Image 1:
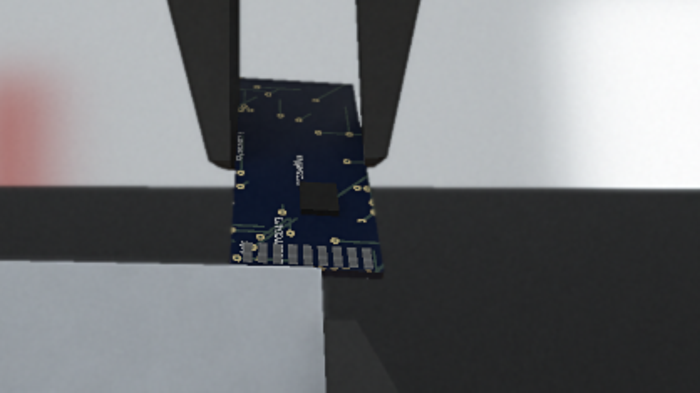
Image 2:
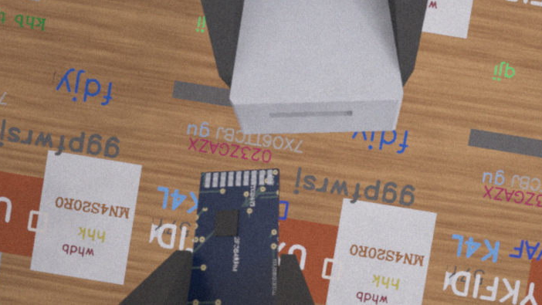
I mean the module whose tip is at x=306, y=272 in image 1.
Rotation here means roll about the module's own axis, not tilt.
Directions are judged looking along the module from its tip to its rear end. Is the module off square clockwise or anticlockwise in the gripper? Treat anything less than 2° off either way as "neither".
Clockwise

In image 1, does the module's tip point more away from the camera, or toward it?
Toward

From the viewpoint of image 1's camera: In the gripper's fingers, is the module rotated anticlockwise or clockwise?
Clockwise
